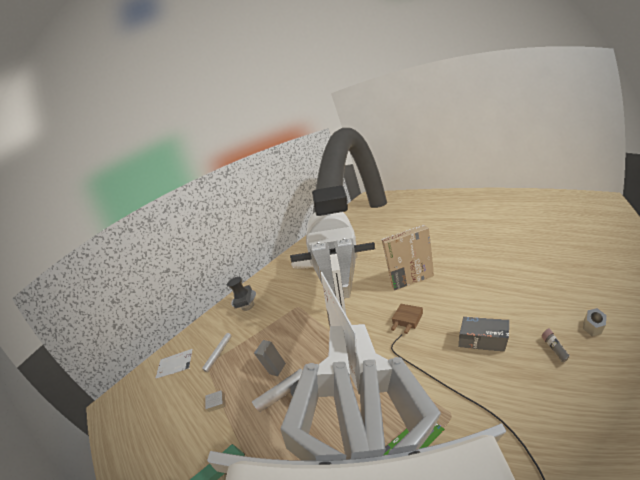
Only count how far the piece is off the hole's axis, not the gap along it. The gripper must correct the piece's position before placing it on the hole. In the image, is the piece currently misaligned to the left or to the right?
To the left

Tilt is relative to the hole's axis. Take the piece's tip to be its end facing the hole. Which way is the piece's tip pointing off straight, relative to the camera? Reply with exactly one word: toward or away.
away

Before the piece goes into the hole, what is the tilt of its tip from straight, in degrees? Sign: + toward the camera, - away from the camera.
-2.0°

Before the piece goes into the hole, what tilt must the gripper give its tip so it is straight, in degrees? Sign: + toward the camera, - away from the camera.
+2.0°

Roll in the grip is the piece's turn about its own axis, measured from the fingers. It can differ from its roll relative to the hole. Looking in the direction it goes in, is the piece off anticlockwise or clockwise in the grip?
anticlockwise

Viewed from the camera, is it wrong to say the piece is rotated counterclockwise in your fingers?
No

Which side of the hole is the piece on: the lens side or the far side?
the lens side

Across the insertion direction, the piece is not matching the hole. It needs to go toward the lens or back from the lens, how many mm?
Back from the lens, 3.6 mm.

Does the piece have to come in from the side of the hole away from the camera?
No

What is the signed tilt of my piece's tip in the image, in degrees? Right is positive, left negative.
-11.2°

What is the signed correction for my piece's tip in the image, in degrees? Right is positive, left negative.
11.2°
